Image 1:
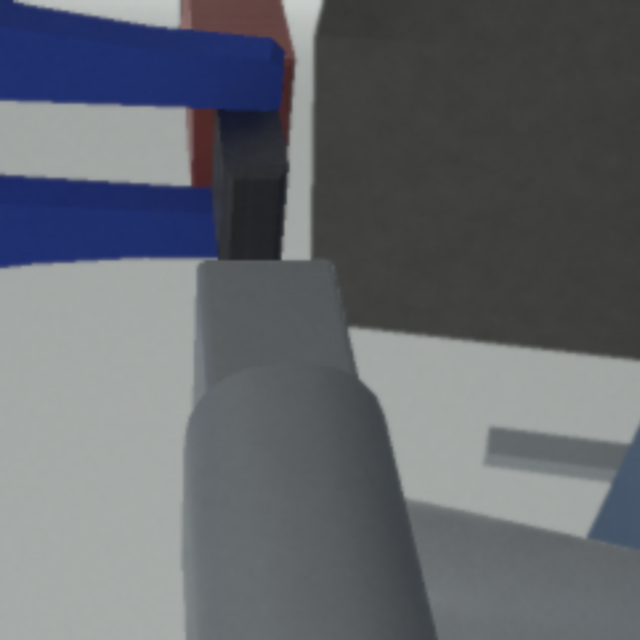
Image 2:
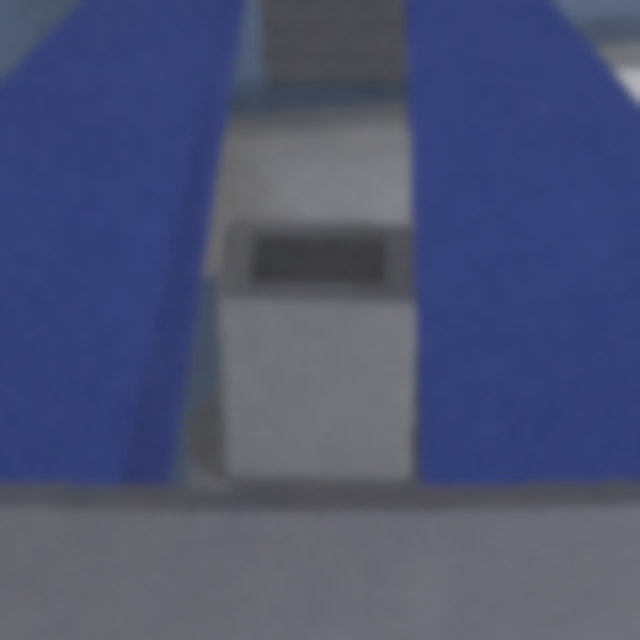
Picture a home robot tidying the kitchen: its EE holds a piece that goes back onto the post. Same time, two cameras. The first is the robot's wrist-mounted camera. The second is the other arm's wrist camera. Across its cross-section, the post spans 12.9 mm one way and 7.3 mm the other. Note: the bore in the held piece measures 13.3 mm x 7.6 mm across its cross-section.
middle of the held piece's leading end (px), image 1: (259, 343)
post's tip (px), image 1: (253, 225)
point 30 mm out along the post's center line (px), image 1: (273, 372)
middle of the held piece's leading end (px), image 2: (319, 259)
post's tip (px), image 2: (335, 71)
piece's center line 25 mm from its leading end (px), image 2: (318, 444)
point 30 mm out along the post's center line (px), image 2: (342, 323)
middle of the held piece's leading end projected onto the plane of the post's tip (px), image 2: (312, 75)
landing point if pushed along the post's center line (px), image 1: (247, 242)
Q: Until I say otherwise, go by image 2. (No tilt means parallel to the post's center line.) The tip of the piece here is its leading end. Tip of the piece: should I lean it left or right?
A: Left.
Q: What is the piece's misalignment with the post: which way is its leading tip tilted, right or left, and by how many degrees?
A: Right, 2 degrees
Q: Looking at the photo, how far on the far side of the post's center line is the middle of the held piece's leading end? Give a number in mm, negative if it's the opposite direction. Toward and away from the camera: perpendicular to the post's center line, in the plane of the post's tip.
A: -1
